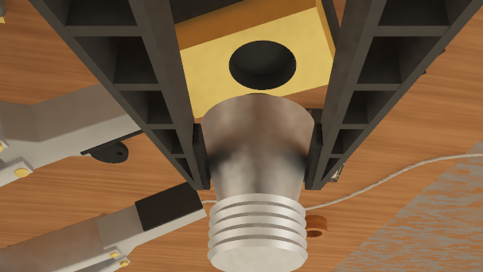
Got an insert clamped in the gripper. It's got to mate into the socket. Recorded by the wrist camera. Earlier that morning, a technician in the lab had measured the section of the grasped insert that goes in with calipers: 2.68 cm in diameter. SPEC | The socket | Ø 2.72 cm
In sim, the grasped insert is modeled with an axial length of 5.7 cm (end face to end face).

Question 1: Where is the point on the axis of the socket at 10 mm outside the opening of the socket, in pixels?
(262, 86)
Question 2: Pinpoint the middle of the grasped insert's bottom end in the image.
(257, 111)
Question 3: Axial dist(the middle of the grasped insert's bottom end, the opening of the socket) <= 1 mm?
No
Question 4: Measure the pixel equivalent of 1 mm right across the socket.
2.5
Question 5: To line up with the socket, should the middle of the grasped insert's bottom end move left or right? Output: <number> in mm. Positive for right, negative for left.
+2.0
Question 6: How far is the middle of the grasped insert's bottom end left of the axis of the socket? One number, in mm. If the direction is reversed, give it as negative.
+2.0
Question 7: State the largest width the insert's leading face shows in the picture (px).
56 px
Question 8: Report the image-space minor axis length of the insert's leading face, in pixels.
36 px
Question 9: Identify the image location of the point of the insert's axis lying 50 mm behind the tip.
(257, 241)
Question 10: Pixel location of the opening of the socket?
(262, 66)
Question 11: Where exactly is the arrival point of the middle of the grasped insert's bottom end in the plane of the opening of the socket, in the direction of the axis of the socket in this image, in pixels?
(257, 54)
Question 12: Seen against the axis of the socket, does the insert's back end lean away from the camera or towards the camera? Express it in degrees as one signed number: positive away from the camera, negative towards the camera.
0
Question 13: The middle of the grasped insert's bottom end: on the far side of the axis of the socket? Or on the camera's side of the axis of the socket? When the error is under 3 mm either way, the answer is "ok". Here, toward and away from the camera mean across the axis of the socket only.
Camera's side
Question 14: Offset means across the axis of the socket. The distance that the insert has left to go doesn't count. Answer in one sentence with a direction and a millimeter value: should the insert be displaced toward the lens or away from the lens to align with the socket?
It should be displaced 6.9 mm away from the lens.
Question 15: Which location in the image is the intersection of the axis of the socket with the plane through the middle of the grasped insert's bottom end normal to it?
(262, 123)
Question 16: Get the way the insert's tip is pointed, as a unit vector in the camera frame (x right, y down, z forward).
[0.00, -0.92, 0.40]
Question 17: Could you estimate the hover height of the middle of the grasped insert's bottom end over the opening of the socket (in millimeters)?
27.4 mm
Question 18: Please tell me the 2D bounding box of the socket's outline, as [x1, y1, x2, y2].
[228, 40, 296, 90]
